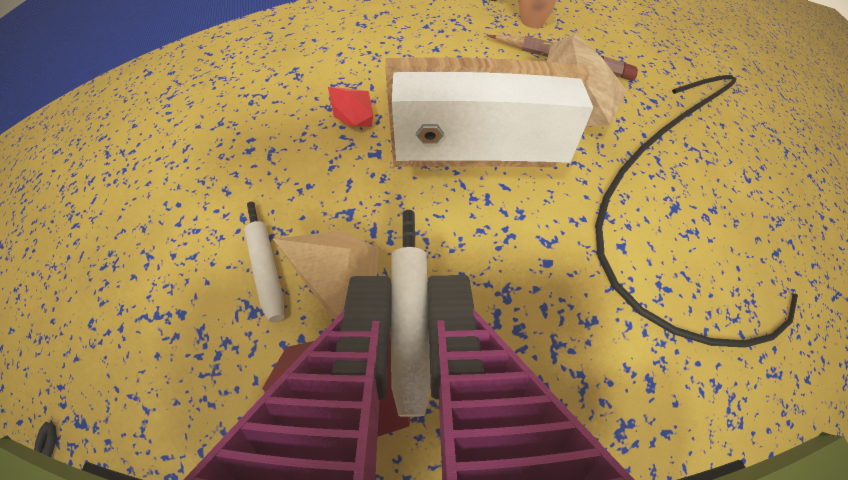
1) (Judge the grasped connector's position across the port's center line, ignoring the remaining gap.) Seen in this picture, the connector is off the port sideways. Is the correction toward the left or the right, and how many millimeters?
Toward the right, 7.1 mm

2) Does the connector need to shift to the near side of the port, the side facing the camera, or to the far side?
far

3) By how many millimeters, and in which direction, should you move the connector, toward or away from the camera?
7.3 mm away from the camera
